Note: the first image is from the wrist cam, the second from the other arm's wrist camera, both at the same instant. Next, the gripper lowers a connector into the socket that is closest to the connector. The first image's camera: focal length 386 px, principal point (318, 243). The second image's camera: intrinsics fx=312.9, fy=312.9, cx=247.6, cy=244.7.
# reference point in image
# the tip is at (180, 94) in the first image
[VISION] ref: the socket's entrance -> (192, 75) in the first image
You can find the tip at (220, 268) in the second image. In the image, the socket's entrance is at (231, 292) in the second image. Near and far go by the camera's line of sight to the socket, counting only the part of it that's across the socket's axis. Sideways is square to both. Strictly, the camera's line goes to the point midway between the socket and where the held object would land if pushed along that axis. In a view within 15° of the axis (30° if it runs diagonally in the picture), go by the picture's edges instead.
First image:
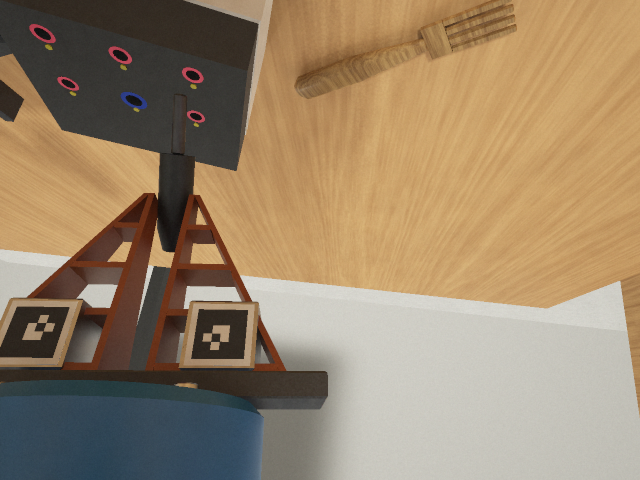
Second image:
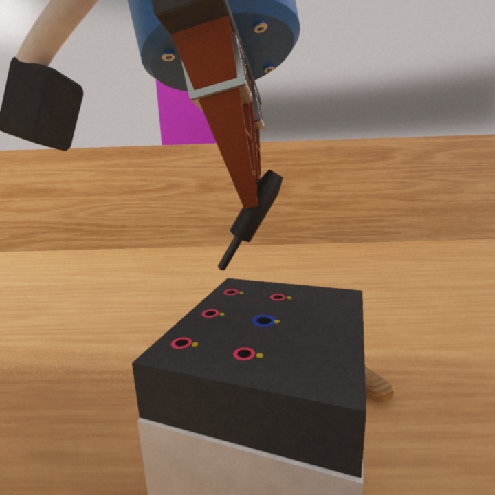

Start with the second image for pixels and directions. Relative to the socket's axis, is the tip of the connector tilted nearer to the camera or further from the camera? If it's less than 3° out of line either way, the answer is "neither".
Further
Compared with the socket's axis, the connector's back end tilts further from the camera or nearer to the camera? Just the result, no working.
Nearer
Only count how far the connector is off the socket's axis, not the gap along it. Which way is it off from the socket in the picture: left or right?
Left
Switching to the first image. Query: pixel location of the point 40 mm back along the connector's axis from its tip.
(174, 223)
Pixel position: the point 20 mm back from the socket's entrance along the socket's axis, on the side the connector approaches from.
(177, 126)
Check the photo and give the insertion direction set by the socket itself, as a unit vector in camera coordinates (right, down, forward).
[0.13, -0.93, 0.34]
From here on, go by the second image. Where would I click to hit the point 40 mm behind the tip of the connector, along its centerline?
(265, 191)
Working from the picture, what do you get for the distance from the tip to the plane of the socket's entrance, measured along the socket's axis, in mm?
11 mm
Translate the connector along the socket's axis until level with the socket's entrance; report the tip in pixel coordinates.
(222, 291)
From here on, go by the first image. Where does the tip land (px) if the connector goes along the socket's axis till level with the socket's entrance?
(189, 65)
